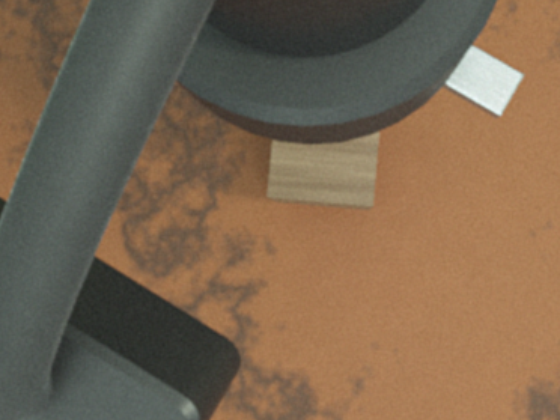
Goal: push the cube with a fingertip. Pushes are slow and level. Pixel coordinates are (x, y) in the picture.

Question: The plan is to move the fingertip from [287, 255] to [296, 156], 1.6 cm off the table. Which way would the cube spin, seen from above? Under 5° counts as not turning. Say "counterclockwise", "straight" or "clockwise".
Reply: clockwise

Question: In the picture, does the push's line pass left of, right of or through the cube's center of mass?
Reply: Left of it

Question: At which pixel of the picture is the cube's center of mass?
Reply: [326, 155]

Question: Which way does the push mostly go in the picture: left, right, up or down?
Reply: up
